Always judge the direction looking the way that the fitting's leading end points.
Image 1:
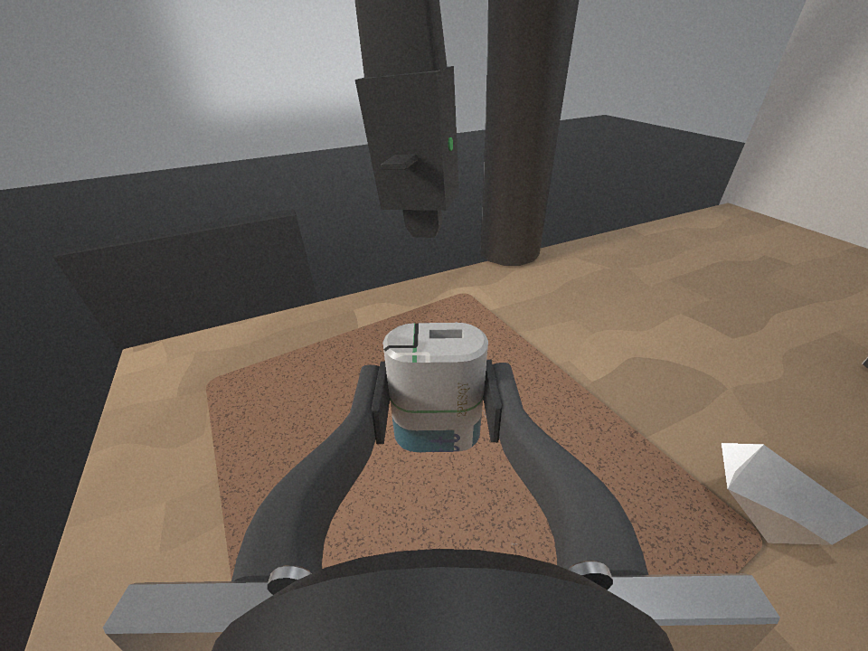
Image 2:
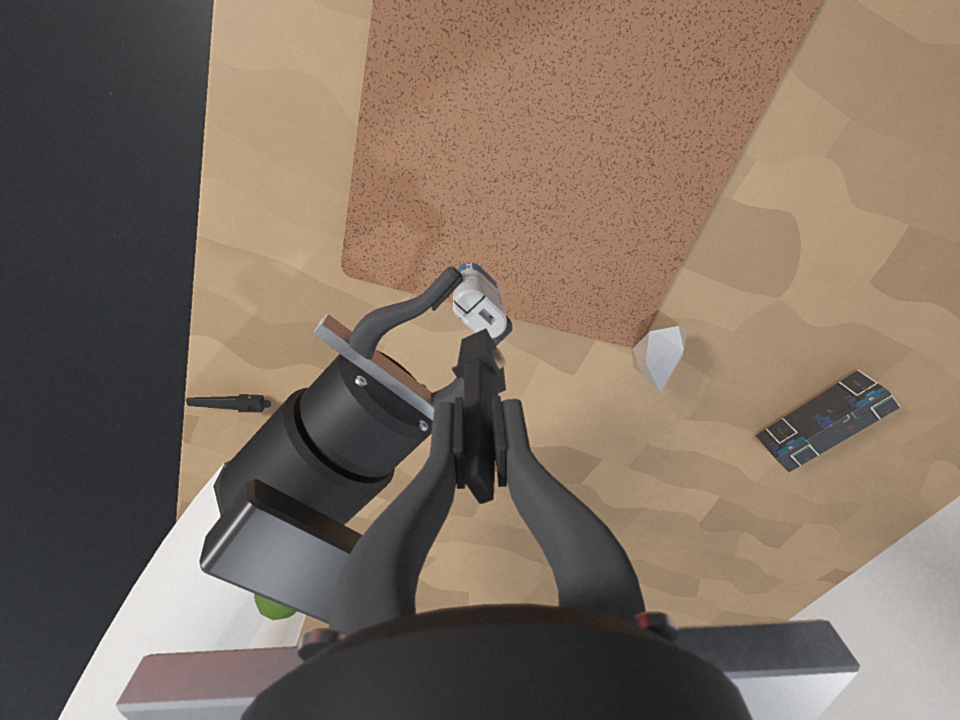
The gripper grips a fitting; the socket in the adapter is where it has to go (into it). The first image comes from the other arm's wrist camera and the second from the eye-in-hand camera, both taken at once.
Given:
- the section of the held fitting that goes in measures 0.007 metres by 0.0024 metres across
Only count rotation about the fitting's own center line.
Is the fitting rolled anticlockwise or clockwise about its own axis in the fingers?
anticlockwise

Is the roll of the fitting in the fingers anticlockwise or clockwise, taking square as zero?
anticlockwise

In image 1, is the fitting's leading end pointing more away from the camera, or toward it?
away
